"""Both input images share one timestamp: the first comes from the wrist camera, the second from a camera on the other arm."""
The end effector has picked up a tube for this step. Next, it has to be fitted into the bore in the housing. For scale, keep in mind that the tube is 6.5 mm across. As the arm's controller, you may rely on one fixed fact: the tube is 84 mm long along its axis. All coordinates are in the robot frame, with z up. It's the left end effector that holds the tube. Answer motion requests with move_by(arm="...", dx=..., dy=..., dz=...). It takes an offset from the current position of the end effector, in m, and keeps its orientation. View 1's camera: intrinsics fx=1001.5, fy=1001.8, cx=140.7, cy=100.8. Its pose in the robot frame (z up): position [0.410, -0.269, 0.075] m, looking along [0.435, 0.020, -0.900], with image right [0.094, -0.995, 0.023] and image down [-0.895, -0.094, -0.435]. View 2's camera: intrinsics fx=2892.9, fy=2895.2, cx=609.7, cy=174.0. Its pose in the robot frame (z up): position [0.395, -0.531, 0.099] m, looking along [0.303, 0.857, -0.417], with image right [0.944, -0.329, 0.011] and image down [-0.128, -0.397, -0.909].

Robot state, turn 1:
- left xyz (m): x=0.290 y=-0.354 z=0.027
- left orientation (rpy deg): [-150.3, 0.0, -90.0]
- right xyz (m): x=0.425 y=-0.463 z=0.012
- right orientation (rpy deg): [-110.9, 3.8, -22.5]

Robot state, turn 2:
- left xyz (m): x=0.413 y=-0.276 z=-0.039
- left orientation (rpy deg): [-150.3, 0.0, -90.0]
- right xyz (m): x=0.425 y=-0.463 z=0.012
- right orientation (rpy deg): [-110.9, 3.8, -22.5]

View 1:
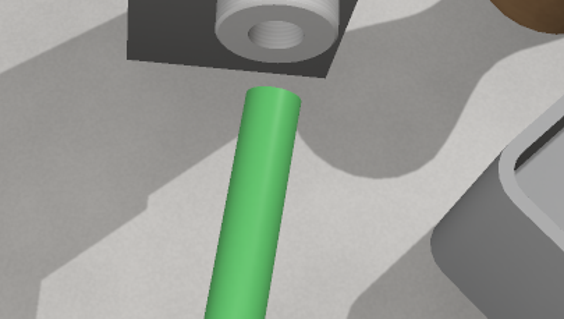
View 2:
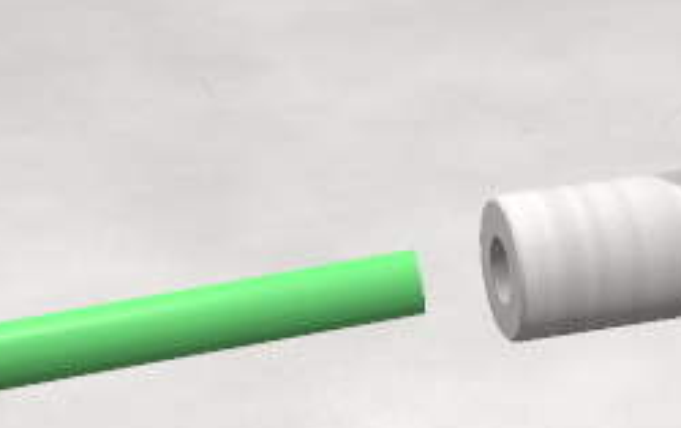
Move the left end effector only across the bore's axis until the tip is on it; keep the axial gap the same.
move_by(arm="left", dx=0.000, dy=0.000, dz=0.000)
